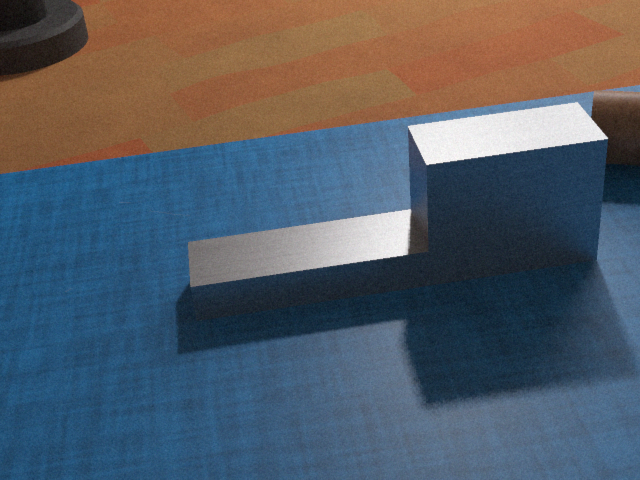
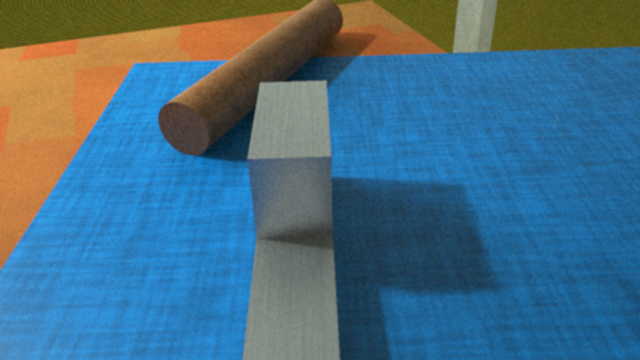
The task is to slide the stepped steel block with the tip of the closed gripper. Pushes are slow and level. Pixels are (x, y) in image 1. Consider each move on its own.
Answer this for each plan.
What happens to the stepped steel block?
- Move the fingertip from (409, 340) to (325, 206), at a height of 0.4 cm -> It slides, and turns clockwise by about 45° (seen from above).
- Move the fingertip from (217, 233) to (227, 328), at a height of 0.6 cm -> It slides, and turns counterclockwise by about 25° (seen from above).
